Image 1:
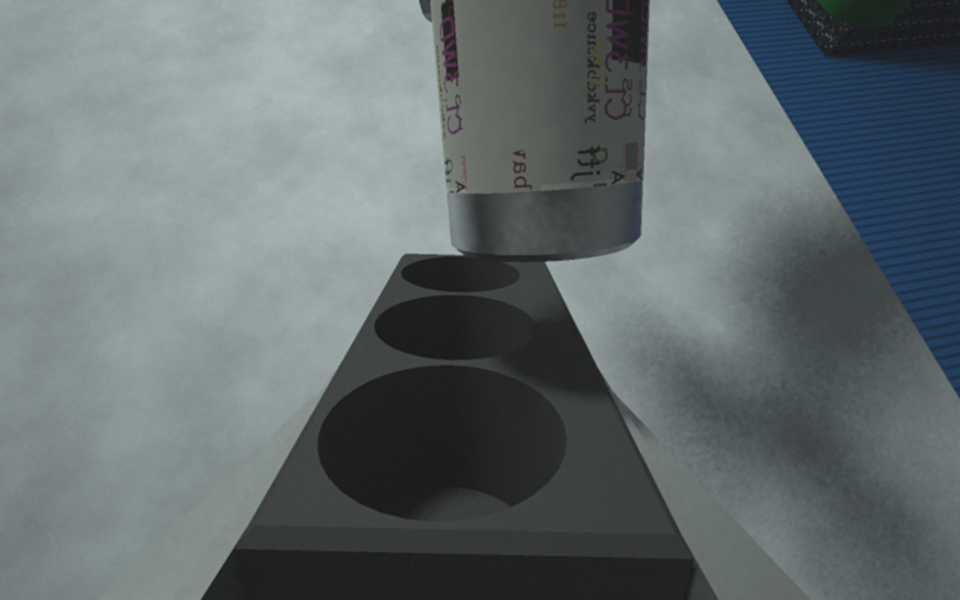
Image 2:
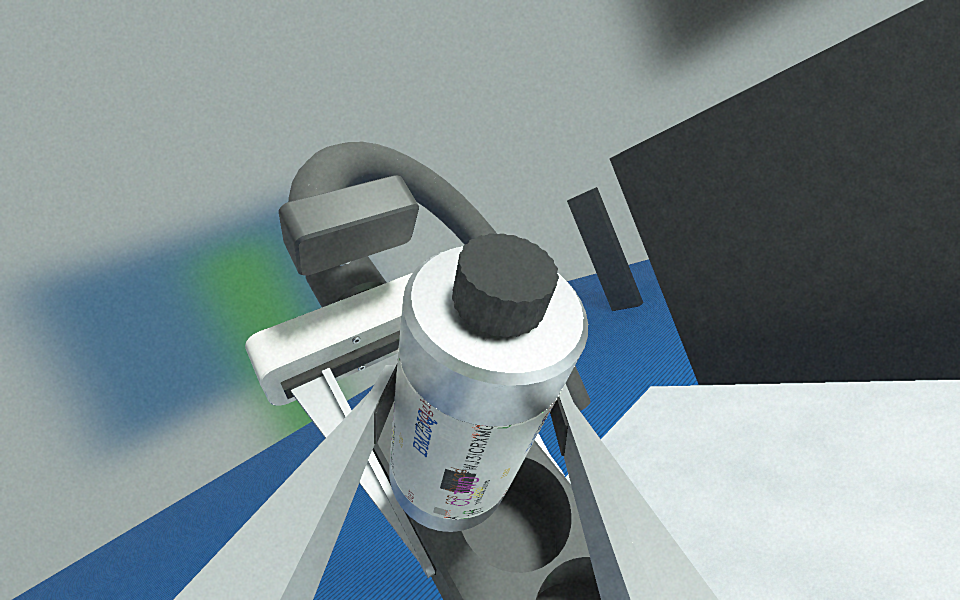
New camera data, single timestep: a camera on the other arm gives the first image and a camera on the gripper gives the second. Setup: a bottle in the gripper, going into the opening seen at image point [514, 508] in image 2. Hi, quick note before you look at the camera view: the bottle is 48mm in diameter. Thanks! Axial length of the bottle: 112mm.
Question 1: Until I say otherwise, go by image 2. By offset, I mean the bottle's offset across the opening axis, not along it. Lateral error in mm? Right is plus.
-30.1 mm
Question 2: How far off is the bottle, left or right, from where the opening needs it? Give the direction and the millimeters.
30.1 mm left
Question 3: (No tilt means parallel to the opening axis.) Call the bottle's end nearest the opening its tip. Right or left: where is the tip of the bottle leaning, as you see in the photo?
left
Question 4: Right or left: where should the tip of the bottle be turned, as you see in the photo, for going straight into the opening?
right
